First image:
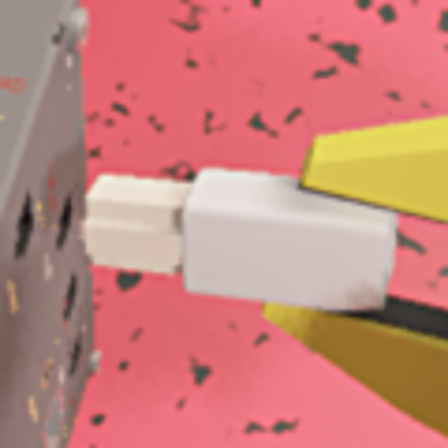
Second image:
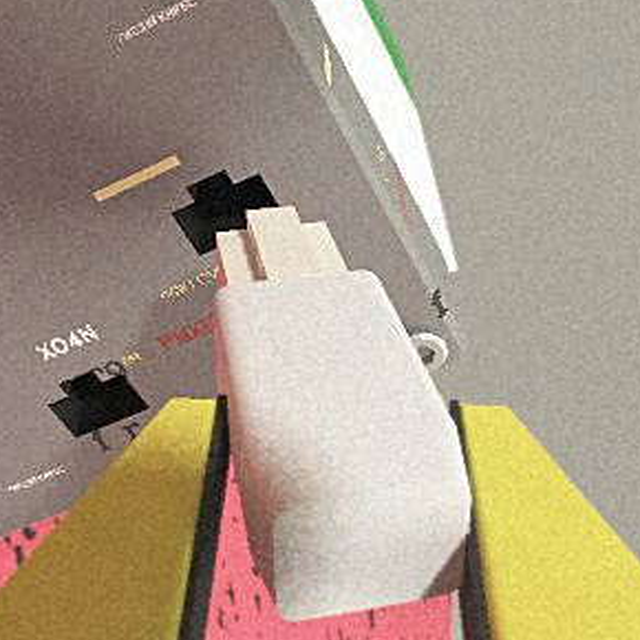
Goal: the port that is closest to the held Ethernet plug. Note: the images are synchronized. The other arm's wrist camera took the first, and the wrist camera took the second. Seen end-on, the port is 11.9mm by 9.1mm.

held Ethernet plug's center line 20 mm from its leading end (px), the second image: (307, 359)
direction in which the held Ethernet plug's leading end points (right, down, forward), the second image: [-0.19, -0.42, 0.89]
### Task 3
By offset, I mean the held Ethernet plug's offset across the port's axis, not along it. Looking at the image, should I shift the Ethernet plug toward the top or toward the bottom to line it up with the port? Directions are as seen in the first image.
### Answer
Shift it toward the bottom of the image.
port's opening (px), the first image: (25, 225)
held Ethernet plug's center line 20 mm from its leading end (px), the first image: (226, 234)
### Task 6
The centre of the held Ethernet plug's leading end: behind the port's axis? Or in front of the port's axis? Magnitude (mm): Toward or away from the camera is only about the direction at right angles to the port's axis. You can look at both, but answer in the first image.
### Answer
in front, 4.8 mm
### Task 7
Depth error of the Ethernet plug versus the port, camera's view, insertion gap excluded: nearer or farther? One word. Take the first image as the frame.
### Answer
nearer
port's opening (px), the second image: (228, 215)
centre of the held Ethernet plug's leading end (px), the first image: (95, 219)
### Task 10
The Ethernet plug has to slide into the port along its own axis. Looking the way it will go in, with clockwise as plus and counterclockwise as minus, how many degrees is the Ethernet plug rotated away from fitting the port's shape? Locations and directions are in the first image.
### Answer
+26°
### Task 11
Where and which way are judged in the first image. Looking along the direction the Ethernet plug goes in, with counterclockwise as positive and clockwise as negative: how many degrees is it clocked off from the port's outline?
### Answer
-26°
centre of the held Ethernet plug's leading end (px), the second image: (271, 253)
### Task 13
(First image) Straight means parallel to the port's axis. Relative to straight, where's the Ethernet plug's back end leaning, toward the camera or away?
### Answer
It's leaning toward the camera.
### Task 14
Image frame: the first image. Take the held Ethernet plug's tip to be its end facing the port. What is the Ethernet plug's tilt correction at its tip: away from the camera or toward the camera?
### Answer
The tip needs 10° toward the camera.
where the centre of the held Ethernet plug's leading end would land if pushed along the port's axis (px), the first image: (24, 204)
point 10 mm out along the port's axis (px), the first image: (87, 239)
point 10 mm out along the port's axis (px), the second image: (223, 263)
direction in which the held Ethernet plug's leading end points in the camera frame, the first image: [-0.91, -0.16, 0.38]
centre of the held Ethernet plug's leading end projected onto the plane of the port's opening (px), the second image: (273, 199)
